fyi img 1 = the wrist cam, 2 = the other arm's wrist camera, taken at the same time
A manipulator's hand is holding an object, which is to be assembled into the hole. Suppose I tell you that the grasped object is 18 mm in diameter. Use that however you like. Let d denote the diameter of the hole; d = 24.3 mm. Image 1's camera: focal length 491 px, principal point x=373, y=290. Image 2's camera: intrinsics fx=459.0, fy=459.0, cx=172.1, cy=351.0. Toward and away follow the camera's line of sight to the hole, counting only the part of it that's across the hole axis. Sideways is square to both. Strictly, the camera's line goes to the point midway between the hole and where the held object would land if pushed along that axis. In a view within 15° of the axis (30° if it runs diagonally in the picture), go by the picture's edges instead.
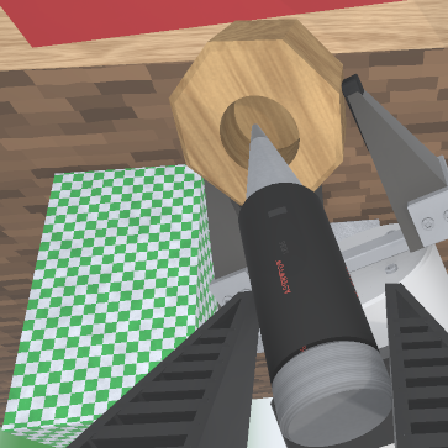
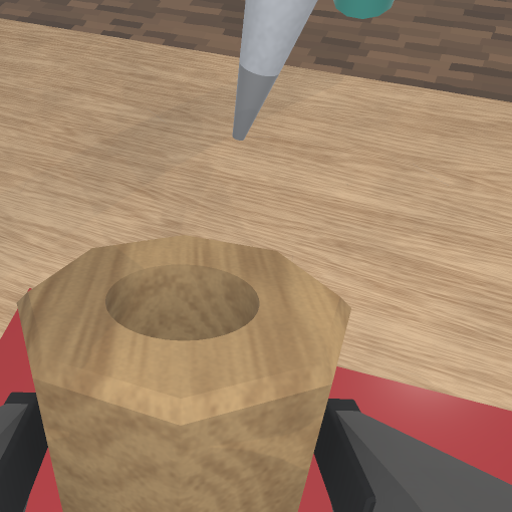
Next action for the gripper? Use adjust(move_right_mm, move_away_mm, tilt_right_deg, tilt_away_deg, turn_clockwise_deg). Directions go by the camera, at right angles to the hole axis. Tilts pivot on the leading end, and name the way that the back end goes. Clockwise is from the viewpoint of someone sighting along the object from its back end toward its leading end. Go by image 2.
adjust(-7.2, -8.1, -11, 17, 0)
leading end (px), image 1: x=255, y=127
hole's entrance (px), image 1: x=259, y=136
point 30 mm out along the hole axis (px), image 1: x=240, y=176
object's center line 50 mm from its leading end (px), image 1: x=293, y=257
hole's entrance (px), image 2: x=182, y=297
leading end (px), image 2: x=238, y=137
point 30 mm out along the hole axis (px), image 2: x=186, y=77
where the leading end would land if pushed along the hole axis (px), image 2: x=227, y=276
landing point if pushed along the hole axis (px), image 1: x=268, y=102
